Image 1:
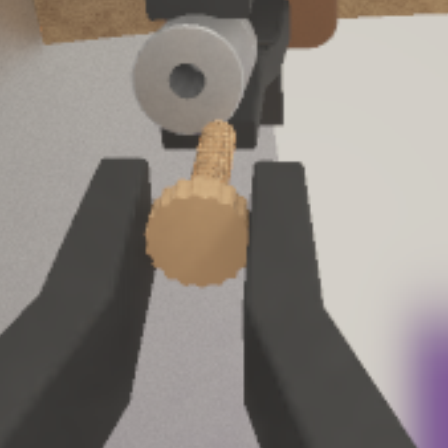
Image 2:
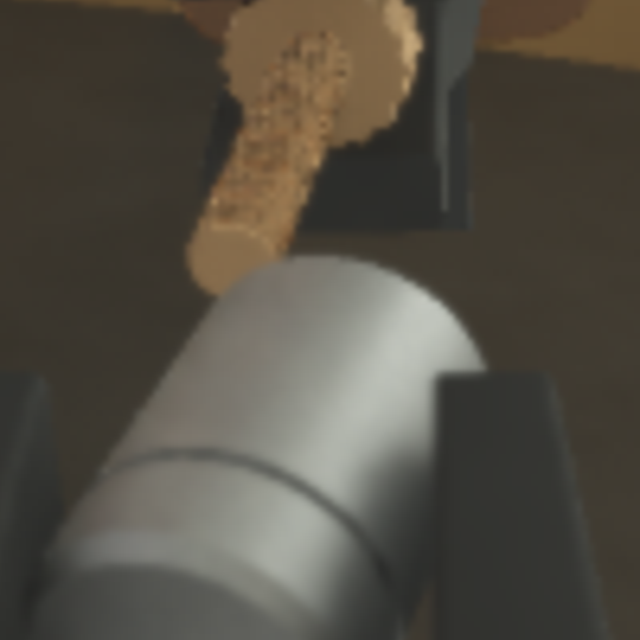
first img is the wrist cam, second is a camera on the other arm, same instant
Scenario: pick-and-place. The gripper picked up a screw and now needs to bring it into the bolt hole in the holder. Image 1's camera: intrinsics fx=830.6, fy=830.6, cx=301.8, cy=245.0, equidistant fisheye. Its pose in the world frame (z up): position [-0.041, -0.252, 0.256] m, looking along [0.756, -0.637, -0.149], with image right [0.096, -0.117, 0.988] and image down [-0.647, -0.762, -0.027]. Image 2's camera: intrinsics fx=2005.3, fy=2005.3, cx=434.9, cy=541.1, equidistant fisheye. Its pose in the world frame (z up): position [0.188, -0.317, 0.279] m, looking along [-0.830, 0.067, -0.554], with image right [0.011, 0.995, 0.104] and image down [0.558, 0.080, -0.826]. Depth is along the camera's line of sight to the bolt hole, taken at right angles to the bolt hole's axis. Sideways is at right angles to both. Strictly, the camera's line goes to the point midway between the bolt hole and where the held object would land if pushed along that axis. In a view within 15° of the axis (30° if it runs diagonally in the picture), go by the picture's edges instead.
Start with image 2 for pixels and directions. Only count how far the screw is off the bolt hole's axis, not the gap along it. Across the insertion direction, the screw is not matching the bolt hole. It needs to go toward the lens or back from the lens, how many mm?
Back from the lens, 0.7 mm.
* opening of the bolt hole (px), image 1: (187, 81)
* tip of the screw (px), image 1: (218, 136)
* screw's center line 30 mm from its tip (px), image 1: (200, 228)
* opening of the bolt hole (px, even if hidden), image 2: (343, 388)
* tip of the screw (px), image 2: (231, 264)
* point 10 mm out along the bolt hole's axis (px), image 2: (388, 307)
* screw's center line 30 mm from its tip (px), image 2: (318, 57)
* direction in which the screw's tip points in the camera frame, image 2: [-0.14, 0.64, -0.76]
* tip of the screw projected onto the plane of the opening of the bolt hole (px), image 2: (210, 295)
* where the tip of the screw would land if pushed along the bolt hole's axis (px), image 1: (221, 129)
